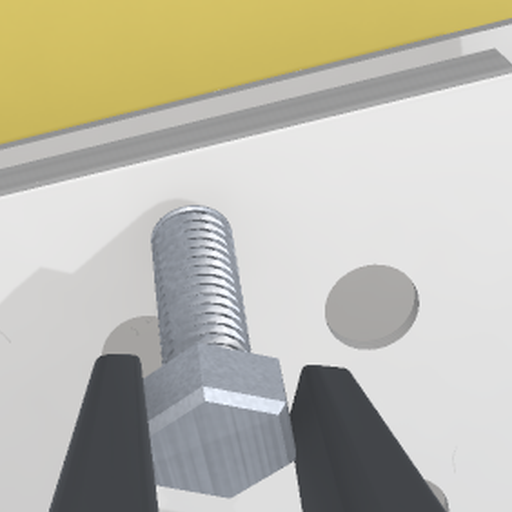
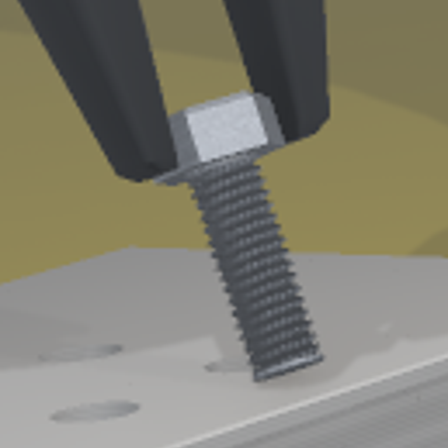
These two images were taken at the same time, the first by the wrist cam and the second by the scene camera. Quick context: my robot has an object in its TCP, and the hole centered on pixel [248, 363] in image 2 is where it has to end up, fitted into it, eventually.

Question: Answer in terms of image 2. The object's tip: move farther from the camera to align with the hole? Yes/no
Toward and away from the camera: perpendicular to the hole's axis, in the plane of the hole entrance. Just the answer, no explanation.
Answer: yes
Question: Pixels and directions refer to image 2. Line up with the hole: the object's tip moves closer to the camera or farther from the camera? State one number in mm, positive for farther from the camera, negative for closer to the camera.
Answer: 14
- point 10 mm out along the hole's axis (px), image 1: (151, 402)
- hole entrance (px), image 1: (146, 357)
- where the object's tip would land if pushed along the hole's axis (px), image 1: (190, 230)
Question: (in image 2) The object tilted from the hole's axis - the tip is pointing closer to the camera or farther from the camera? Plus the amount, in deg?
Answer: 15° closer
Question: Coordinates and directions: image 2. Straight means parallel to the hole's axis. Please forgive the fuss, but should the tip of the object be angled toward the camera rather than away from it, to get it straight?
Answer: No
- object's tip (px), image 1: (191, 235)
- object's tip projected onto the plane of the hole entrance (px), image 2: (290, 383)
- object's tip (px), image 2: (289, 370)
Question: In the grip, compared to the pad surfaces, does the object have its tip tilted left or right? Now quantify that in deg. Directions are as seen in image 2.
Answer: 1° right
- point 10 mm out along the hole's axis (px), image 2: (236, 269)
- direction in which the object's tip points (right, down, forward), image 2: [0.30, 0.95, -0.11]
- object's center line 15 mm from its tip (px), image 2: (242, 231)
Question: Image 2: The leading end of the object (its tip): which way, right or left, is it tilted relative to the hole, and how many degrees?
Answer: Right, 11°
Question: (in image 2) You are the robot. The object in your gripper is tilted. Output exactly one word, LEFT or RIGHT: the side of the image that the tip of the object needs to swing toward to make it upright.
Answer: LEFT
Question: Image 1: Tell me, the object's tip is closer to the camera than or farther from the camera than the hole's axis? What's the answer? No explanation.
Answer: closer
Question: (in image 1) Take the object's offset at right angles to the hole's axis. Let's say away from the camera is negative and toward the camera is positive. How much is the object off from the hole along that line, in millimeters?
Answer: +13 mm
